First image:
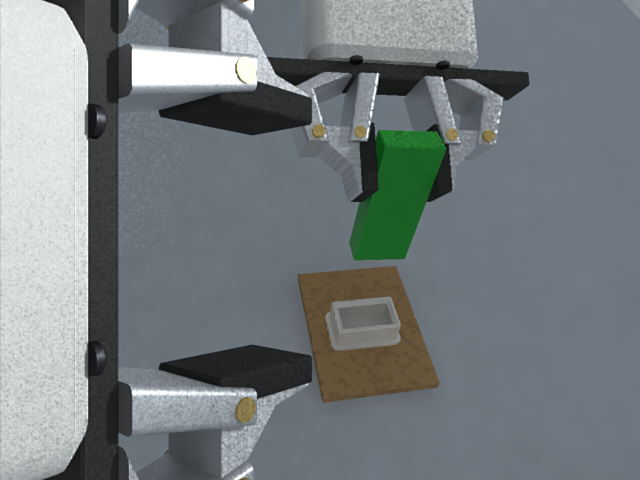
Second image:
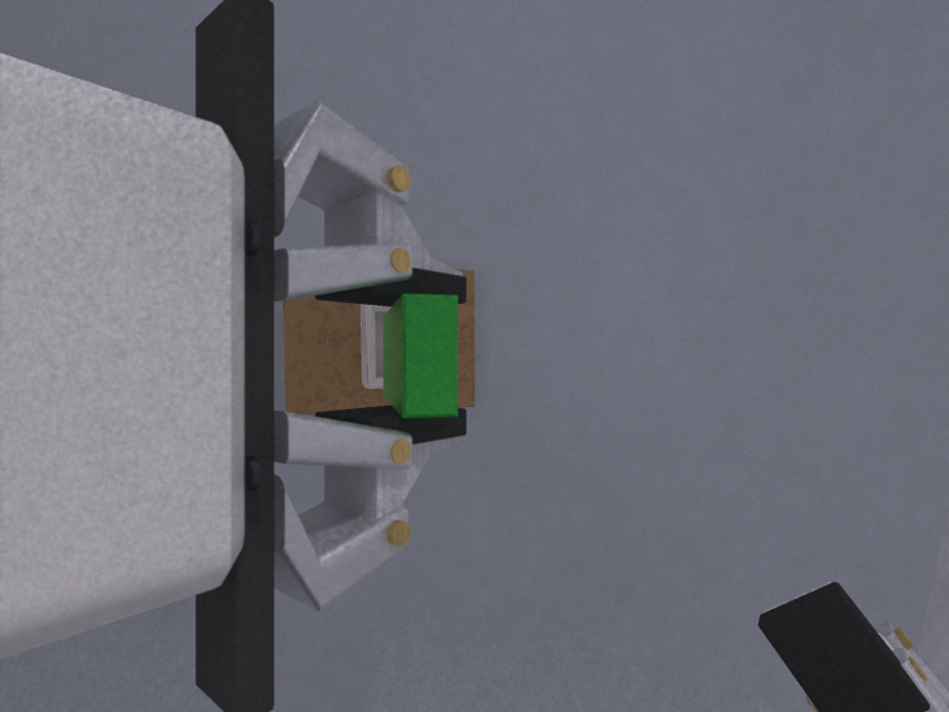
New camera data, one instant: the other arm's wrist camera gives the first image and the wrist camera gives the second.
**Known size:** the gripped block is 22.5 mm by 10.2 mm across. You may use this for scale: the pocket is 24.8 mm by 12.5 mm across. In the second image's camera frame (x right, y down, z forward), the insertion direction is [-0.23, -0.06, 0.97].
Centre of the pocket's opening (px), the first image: [365, 313]
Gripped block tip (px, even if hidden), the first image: [376, 251]
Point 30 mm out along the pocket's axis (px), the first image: [375, 273]
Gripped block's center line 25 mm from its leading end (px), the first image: [390, 208]
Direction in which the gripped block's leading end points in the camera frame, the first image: [-0.14, 0.70, 0.70]
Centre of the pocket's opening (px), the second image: [392, 344]
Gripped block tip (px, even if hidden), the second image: [401, 355]
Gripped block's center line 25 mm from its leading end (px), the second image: [410, 355]
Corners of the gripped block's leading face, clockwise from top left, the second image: [385, 318], [416, 319], [416, 392], [385, 393]
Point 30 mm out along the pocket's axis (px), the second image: [400, 348]
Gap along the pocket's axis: 42.8 mm
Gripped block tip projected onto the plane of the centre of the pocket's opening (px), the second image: [389, 348]
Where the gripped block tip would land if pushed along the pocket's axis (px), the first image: [362, 312]
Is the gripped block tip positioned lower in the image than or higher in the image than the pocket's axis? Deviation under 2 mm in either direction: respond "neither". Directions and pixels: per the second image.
neither
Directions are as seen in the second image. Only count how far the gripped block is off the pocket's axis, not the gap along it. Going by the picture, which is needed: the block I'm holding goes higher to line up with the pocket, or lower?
higher
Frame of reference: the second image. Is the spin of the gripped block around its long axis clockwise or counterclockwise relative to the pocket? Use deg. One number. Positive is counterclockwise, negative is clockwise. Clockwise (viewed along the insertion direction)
-1
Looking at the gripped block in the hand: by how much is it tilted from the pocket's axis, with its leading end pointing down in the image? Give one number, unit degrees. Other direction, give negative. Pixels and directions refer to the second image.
4
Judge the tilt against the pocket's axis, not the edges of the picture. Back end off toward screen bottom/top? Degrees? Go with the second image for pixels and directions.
Toward screen top, 4°
